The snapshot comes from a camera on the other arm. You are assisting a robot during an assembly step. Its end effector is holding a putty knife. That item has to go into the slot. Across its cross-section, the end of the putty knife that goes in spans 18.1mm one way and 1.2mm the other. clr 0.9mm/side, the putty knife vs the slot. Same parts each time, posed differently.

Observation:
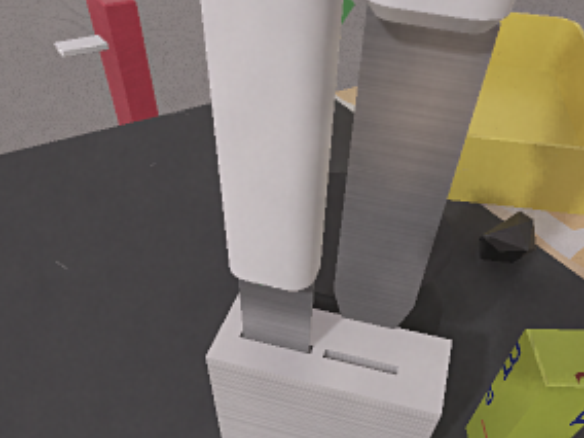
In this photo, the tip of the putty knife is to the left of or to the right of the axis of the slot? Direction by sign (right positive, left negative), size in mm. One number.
-0.2
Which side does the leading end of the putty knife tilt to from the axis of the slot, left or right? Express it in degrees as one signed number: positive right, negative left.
0.1
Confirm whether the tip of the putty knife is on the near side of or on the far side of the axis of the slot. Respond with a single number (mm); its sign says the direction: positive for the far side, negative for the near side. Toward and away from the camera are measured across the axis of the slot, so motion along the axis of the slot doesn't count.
0.0
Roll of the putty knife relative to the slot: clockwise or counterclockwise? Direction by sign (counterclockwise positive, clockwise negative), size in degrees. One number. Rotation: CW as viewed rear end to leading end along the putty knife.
0.0

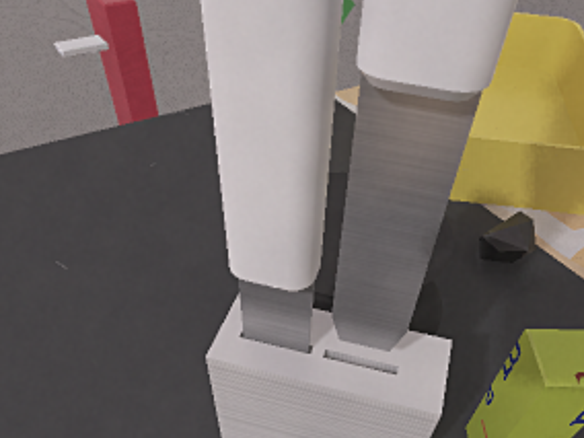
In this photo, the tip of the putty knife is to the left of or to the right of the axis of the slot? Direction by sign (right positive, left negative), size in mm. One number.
0.0
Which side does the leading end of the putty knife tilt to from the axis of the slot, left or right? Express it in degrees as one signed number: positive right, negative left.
0.0
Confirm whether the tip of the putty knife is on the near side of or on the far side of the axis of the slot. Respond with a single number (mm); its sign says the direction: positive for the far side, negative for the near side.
0.0
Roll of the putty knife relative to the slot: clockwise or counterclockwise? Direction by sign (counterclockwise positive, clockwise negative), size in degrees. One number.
0.0

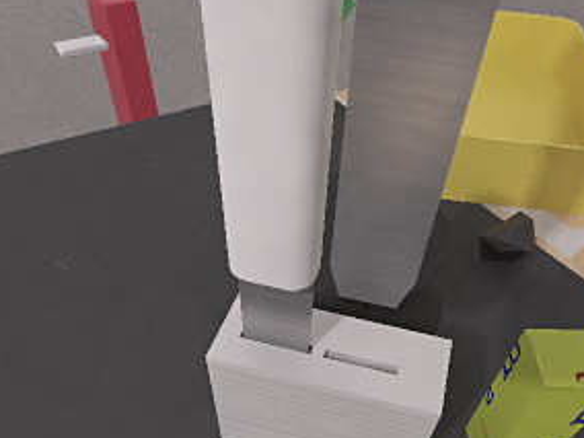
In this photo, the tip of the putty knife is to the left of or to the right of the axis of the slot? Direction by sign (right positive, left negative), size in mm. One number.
-1.5
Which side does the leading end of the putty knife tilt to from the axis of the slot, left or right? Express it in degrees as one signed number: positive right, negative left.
0.1
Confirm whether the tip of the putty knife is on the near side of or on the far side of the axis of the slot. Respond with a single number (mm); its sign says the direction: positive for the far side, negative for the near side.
-1.4
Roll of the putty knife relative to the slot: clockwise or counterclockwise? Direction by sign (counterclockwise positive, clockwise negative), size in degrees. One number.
0.0

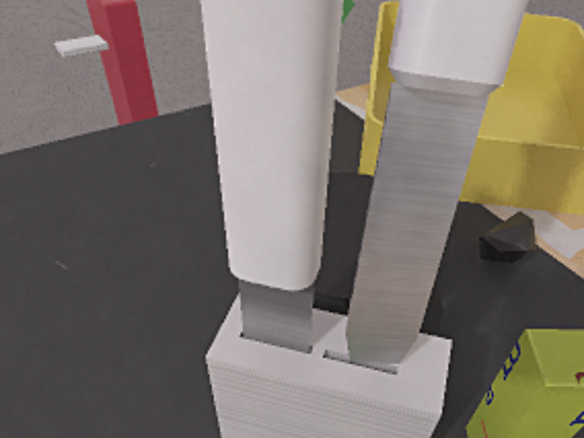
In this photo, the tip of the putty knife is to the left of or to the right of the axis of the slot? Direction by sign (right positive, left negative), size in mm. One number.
3.5
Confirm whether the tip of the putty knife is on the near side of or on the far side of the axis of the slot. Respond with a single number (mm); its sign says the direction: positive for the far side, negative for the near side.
-1.0
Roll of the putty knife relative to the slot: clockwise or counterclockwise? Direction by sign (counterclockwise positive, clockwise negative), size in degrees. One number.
19.2

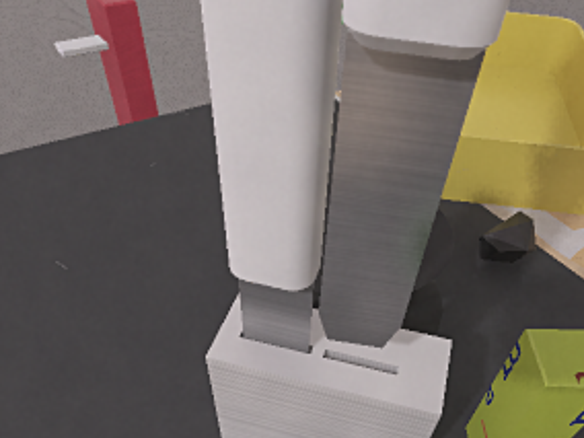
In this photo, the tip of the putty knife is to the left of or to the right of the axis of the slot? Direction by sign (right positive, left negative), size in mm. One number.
-2.3
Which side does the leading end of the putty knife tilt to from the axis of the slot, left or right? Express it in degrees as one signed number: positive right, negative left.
-0.4
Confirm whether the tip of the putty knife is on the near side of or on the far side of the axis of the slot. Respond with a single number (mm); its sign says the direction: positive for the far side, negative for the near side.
-6.2
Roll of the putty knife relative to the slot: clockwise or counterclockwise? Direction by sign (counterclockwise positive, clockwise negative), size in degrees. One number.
6.1

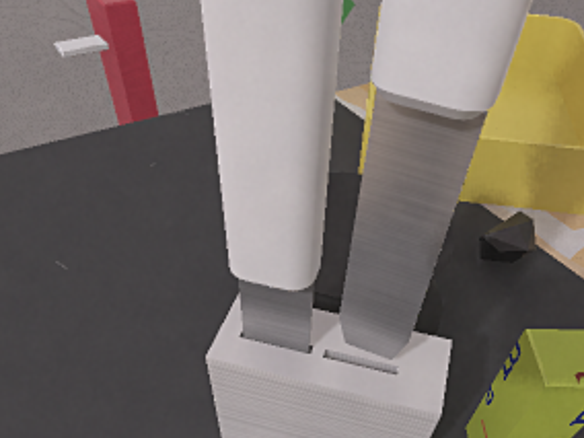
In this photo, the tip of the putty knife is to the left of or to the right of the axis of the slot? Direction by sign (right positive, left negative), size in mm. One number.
1.3
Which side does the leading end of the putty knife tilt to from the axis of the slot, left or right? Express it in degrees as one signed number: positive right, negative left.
-0.8
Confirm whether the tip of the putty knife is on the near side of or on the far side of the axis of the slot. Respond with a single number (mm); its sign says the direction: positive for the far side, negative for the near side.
1.7
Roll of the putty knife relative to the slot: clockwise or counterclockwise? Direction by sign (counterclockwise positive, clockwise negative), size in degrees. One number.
-9.0

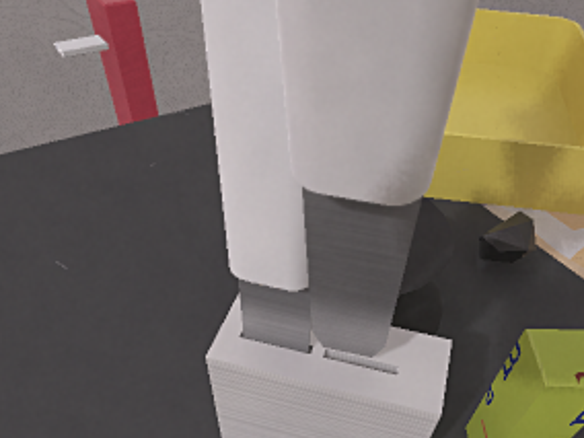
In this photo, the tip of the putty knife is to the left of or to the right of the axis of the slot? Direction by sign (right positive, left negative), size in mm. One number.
-3.9
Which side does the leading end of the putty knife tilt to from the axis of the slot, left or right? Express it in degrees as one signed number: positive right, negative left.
1.9
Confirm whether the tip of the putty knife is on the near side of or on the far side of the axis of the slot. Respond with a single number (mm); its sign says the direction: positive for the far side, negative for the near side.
0.3
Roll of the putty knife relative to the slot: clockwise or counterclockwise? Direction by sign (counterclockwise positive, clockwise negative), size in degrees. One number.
0.9

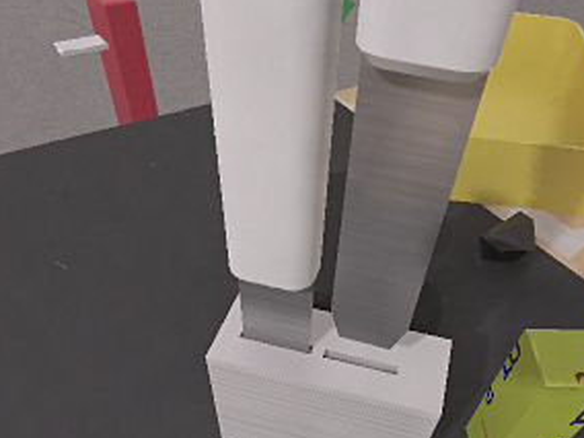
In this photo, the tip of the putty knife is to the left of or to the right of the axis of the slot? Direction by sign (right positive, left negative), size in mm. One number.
-0.1
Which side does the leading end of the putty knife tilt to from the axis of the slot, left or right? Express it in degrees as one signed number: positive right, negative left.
0.0
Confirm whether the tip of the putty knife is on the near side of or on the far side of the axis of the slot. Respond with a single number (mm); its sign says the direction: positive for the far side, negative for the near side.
-2.0
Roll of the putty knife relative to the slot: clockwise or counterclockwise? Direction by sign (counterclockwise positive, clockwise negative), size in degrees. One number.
-1.9
